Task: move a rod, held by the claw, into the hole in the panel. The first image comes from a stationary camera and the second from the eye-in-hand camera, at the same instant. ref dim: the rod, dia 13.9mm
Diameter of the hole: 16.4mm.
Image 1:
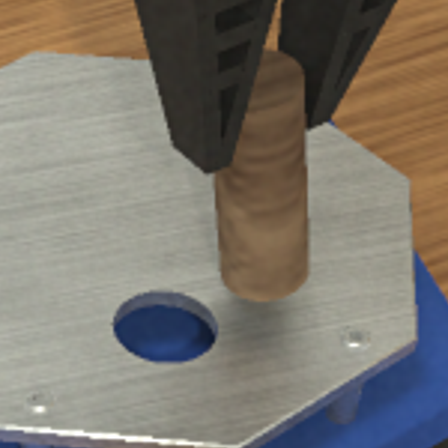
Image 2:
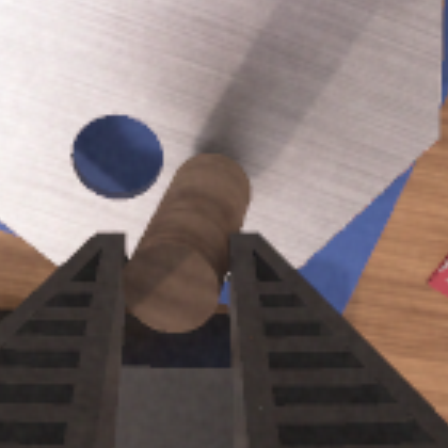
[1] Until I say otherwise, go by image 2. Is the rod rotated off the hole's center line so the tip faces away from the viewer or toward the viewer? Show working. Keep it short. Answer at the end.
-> Tip at (211, 191)
30 mm back along its center line: (180, 265)
If it were straight, that would be at (208, 278)
The difference has a component of 8.4 px toward the viewer
At about 5.96 px/mm, that's 8.4 / 5.96 = 1.4 mm
Its tail end leans asin(1.4 / 30) = 3° that way, so its tip points away from the viewer
Answer: Away
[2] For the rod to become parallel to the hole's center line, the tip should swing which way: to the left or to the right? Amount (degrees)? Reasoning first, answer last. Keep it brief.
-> Tip at (211, 191)
30 mm back along its center line: (180, 265)
If it were straight, that would be at (208, 278)
The difference has a component of 30.1 px to the left
At about 6.86 px/mm, that's 30.1 / 6.86 = 4.4 mm
Its tail end leans asin(4.4 / 30) = 8° that way, so its tip points to the right
Answer: Left, 8°
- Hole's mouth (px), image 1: (165, 326)
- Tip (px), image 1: (264, 269)
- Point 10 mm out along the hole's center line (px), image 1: (170, 279)
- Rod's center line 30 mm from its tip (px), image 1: (257, 121)
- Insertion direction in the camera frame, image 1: [-0.02, 0.67, 0.74]
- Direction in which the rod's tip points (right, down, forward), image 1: [0.13, 0.65, 0.75]
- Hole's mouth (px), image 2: (117, 157)
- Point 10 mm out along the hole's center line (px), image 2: (111, 181)
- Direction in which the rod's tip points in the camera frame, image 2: [0.17, -0.33, 0.93]
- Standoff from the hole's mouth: 5.8 mm
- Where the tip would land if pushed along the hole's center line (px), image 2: (211, 177)
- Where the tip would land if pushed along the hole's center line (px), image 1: (260, 297)
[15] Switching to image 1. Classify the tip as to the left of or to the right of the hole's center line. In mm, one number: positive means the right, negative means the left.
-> 14.2
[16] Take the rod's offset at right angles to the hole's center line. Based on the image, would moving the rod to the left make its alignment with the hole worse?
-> No
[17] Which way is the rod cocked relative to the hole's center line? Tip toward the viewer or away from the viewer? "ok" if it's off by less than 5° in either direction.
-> ok
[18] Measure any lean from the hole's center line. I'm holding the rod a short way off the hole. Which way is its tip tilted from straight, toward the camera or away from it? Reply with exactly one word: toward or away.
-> away
